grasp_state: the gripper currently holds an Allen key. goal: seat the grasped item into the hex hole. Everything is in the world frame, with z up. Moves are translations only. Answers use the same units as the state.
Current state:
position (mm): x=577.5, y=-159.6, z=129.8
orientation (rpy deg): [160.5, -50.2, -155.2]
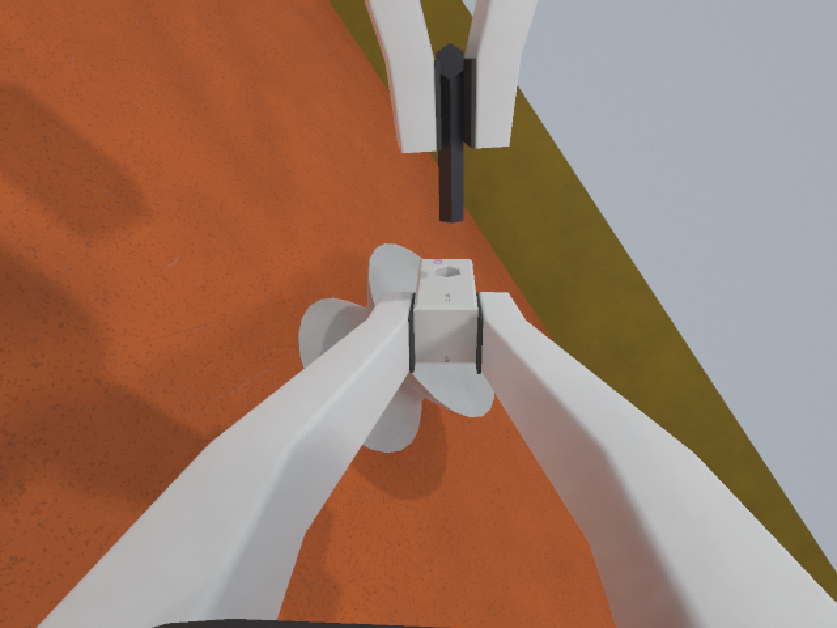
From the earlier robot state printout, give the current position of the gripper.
x=577.5, y=-159.6, z=129.8

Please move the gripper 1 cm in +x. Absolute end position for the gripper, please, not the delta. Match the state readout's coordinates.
x=587.5, y=-159.6, z=129.8
